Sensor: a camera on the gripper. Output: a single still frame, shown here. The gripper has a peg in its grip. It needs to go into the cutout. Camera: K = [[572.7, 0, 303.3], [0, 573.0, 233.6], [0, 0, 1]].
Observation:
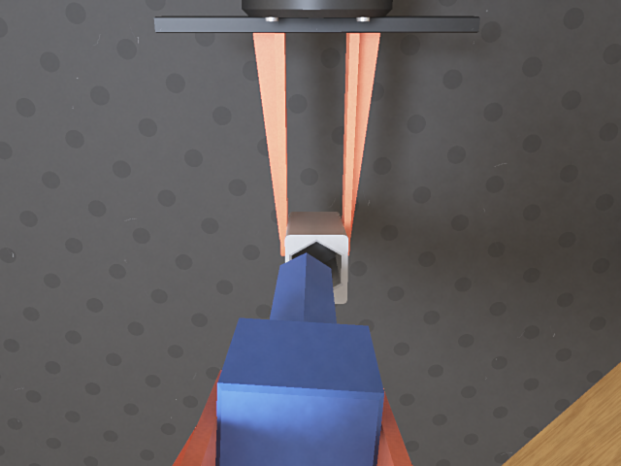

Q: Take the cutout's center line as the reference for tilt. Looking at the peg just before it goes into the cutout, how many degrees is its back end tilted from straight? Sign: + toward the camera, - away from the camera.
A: -2°
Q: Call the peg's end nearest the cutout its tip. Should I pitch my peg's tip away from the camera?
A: Yes.
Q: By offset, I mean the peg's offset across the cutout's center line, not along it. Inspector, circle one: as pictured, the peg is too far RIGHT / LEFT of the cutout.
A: Left
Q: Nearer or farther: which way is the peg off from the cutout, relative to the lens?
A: Farther
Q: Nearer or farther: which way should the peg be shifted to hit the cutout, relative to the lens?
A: Nearer
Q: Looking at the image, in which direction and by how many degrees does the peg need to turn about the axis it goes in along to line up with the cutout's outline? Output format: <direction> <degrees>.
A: counterclockwise 3
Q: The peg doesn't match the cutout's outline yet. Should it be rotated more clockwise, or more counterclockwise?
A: It should be rotated more counterclockwise.
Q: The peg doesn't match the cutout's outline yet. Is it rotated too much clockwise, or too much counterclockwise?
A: It's rotated too much clockwise.
